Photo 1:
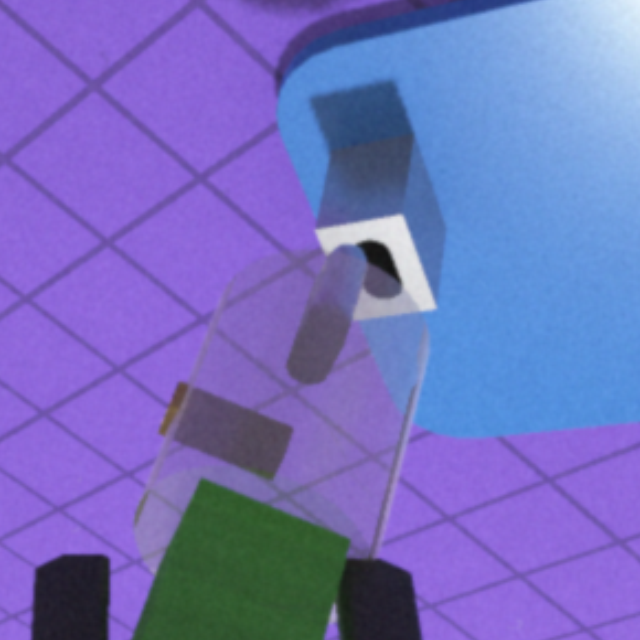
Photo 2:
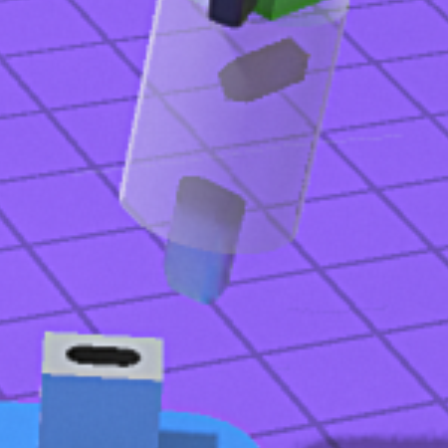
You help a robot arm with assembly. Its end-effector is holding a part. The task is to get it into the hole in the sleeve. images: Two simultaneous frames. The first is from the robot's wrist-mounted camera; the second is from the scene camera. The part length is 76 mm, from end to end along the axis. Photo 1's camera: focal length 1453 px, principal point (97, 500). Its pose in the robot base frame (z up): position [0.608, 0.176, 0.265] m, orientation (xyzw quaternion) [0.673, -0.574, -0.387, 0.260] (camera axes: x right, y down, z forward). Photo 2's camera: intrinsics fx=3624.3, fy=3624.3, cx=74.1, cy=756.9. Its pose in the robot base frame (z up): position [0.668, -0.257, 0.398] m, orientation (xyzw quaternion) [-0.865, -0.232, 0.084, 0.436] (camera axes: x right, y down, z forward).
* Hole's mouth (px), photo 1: (376, 270)
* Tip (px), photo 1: (342, 267)
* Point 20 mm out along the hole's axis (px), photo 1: (359, 378)
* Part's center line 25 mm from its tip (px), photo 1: (299, 401)
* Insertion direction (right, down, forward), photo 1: [0.22, -0.79, 0.57]
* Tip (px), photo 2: (191, 291)
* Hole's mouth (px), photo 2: (103, 356)
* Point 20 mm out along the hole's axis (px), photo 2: (111, 238)
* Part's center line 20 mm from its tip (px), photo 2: (217, 169)
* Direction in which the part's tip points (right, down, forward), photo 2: [-0.17, 0.81, 0.56]
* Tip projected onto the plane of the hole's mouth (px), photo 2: (185, 362)
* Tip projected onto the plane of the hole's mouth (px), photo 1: (354, 203)
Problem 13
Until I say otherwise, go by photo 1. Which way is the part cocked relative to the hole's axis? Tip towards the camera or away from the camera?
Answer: Away
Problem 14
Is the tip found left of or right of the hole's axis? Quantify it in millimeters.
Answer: 4 mm left
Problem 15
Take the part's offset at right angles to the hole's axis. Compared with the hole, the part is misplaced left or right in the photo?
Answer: Left
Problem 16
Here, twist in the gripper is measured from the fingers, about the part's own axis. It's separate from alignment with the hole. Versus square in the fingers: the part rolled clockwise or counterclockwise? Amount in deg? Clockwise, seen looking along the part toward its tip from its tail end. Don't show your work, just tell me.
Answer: 13.5 degrees clockwise
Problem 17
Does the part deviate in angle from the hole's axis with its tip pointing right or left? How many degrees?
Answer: 5.0 degrees right
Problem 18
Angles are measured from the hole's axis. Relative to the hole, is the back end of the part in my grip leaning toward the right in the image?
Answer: No
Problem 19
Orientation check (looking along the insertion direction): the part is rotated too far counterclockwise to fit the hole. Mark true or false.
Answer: False
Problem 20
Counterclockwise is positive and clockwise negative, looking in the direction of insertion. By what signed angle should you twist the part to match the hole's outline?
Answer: +37.5°
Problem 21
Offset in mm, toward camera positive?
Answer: 12 mm
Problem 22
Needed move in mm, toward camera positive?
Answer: -12 mm
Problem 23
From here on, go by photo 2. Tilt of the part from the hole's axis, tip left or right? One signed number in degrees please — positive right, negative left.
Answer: -6.3
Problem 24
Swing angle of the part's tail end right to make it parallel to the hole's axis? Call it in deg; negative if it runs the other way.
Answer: -6.3
